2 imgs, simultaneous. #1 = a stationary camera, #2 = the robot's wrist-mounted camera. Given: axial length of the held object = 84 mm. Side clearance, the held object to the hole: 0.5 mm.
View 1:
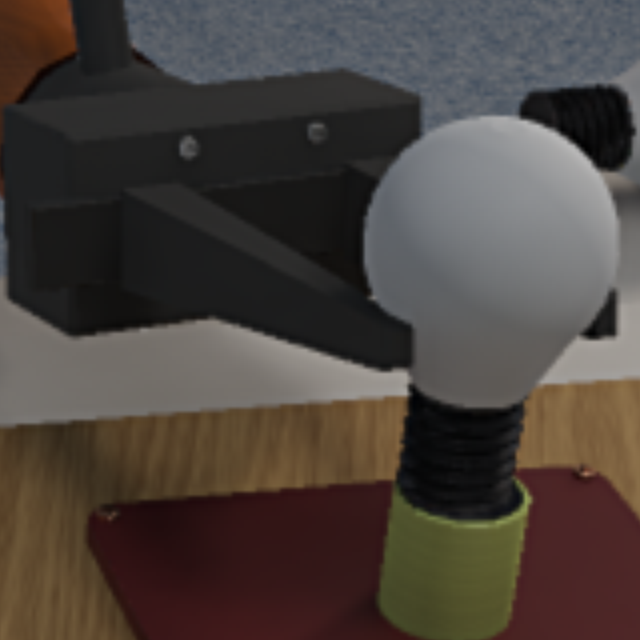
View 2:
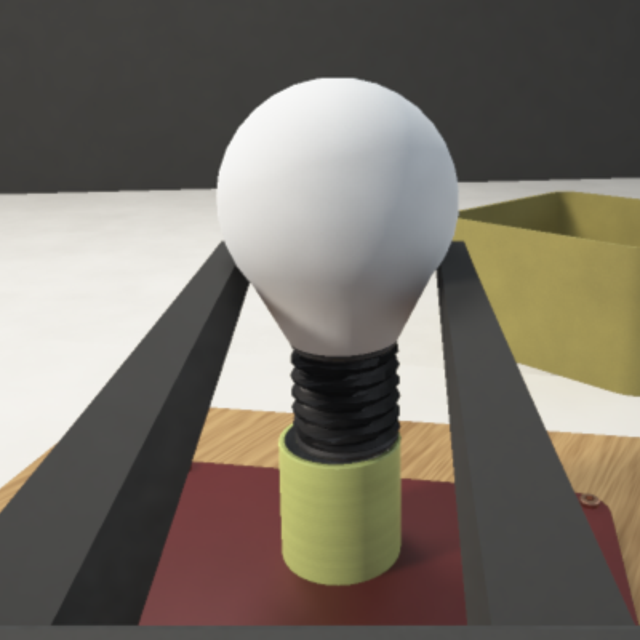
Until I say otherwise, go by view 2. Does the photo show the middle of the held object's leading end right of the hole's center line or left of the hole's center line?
right

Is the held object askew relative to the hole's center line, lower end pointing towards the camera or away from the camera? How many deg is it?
1.4° away
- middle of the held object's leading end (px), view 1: (453, 487)
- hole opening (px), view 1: (462, 490)
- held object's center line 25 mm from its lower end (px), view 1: (469, 384)
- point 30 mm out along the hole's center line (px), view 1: (480, 368)
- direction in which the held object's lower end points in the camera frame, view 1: [-0.08, 0.86, 0.51]
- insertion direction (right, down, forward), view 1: [-0.07, 0.84, 0.54]
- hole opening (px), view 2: (340, 436)
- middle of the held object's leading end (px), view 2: (347, 435)
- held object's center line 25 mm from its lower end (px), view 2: (344, 338)
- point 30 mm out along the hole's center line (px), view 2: (338, 317)
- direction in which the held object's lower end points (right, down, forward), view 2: [0.01, 0.97, 0.25]
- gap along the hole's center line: 1 mm
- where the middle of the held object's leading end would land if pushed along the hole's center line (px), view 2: (347, 437)
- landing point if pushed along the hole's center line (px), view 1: (453, 489)

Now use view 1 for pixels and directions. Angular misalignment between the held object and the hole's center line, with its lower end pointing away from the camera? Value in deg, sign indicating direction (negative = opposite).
-1.8

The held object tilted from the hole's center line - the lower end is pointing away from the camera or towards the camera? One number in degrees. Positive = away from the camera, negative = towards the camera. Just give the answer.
-1.8
